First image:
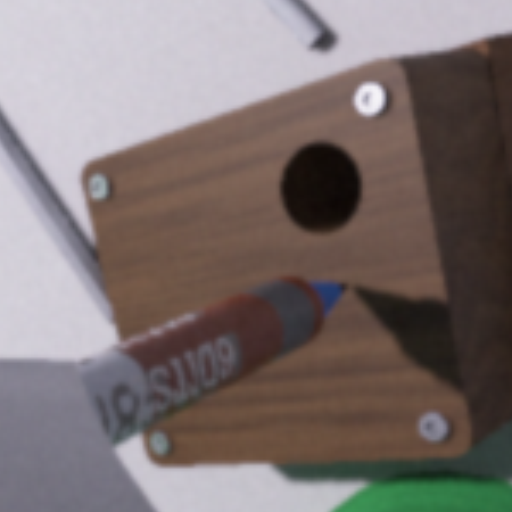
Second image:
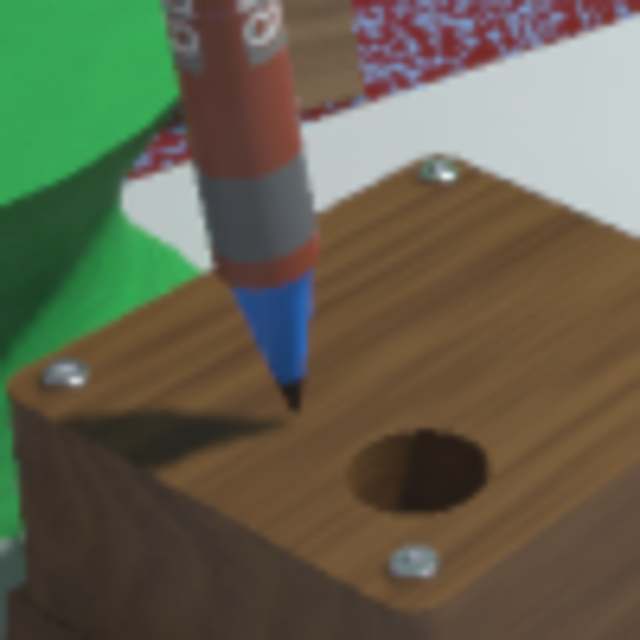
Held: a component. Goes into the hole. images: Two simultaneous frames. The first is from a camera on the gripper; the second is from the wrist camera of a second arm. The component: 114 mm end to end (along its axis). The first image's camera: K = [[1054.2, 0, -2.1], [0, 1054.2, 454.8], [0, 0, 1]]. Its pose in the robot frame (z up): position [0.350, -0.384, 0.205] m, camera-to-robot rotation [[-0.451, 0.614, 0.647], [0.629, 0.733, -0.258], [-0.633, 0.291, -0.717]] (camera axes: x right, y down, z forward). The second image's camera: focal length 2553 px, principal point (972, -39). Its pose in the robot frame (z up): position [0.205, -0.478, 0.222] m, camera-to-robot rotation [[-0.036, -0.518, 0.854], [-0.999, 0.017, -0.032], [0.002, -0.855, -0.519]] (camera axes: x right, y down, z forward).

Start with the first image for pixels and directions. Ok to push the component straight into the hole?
Not yet. Tilt the component's tail end 7.1° away from the camera, pivoting on its leading end. Move the component 16.4 mm up in the image. Then slide it straight in.
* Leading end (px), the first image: (344, 286)
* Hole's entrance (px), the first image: (319, 188)
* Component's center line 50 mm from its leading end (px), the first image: (192, 358)
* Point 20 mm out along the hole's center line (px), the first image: (250, 207)
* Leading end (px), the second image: (295, 409)
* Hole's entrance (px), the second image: (419, 471)
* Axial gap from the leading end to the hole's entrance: 1.7 mm
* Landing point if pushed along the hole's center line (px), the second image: (296, 423)
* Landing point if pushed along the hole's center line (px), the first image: (349, 284)

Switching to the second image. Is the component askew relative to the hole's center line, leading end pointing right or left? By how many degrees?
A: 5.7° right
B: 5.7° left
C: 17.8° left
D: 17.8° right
A

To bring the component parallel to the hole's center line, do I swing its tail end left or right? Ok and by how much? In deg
Right, 5.7°
